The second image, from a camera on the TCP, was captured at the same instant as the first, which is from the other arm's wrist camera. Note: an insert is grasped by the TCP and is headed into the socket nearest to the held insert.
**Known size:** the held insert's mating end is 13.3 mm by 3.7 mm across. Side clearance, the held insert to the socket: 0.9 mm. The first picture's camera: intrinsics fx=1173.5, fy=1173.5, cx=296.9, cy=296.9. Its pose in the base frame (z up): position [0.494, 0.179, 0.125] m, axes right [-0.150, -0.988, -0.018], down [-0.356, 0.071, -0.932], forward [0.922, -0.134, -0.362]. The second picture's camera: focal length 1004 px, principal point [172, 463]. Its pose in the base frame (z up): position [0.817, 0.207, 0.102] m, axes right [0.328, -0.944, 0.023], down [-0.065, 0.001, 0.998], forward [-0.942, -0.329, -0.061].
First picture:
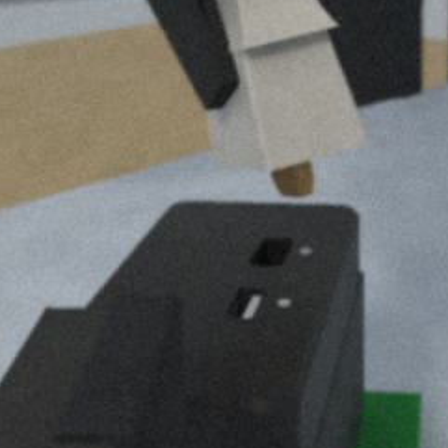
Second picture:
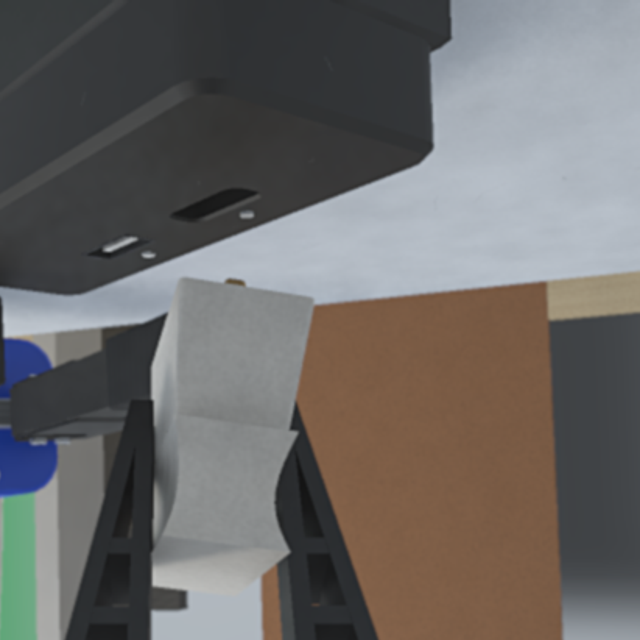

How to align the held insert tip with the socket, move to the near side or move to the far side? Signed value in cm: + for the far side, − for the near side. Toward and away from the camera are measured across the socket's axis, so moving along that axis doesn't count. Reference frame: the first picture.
0.41
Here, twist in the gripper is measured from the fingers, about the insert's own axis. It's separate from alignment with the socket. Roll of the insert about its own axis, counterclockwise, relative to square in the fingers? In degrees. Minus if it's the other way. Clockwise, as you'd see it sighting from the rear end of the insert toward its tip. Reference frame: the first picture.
-8
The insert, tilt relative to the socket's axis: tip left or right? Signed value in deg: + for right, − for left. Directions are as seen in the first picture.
13
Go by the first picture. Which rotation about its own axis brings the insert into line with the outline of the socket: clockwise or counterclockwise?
clockwise
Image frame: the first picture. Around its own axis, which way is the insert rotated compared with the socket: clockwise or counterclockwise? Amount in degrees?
counterclockwise, 29°
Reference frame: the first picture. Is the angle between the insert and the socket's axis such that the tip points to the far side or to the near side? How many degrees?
near side, 9°
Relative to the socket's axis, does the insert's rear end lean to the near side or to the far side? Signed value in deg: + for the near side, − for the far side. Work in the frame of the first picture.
-9
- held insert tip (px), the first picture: [296, 194]
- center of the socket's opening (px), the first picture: [272, 251]
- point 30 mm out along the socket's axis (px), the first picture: [267, 81]
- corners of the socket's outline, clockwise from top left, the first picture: [263, 237], [293, 238], [280, 266], [248, 265]
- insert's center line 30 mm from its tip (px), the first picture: [253, 18]
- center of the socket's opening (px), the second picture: [214, 206]
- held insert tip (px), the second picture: [229, 295]
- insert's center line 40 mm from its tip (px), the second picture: [203, 565]
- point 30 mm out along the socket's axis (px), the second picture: [219, 419]
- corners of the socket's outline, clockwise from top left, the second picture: [166, 217], [233, 187], [264, 194], [197, 223]
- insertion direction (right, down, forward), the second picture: [-0.02, -1.00, 0.06]
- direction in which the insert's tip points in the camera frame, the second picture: [0.10, -0.95, 0.30]
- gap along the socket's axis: 1.14 cm
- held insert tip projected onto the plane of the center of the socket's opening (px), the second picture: [227, 218]
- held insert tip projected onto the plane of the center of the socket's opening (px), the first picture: [298, 258]
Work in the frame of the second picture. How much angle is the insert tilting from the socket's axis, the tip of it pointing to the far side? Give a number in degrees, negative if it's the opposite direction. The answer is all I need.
14
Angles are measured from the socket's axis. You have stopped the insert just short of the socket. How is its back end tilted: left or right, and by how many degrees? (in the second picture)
Left, 6°
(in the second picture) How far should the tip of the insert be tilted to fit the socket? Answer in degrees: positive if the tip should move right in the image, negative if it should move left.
-6°
